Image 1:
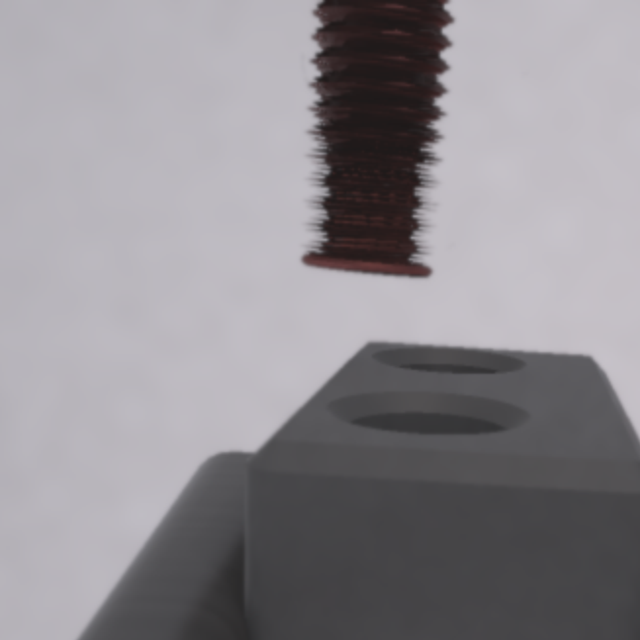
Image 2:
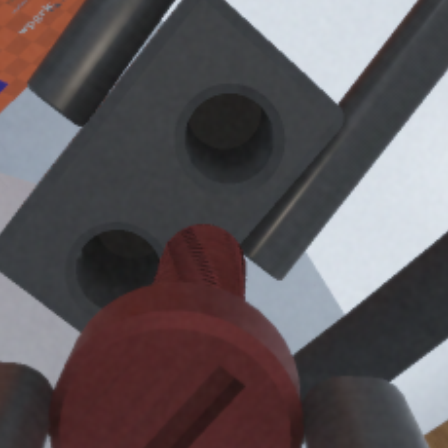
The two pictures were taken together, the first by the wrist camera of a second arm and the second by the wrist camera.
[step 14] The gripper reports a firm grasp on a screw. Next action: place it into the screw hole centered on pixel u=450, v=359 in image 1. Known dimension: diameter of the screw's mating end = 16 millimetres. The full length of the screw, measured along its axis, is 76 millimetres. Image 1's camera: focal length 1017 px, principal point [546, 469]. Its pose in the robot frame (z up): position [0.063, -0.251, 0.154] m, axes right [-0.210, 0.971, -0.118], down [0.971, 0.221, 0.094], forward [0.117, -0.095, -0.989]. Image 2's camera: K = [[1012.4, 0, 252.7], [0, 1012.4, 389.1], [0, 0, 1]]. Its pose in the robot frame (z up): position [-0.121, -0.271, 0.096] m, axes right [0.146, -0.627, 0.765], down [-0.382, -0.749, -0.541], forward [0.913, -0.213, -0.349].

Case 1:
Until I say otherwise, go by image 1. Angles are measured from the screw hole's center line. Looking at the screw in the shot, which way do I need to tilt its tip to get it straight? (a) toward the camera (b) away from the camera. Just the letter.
b

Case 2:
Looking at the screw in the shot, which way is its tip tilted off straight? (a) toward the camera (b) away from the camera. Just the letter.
a

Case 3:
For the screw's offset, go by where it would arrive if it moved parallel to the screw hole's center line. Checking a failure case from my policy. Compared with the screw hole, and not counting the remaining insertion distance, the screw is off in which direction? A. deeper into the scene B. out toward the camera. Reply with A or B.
B

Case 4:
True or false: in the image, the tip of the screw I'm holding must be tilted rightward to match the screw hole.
True

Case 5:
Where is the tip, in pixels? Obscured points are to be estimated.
[367, 270]

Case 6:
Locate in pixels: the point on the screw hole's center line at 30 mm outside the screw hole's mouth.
[460, 129]

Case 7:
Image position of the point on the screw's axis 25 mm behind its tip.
[382, 46]

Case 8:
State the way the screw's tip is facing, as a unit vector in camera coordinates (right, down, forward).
[-0.11, 0.97, 0.22]

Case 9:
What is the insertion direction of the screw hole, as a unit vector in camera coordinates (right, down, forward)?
[-0.07, 0.96, 0.26]

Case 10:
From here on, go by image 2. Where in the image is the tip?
[204, 263]

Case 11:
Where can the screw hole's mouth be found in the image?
[118, 274]

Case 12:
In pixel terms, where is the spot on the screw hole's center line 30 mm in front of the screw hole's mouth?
[105, 322]

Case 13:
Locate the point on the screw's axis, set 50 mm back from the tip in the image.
[188, 358]

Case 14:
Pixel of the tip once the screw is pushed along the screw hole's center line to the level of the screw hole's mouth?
[203, 247]

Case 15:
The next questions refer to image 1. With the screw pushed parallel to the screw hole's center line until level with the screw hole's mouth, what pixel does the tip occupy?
[364, 374]

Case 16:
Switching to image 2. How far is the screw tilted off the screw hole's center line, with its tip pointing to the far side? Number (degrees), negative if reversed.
-1

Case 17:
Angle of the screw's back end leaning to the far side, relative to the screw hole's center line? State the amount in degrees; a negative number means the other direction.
1

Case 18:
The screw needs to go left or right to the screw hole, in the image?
Left
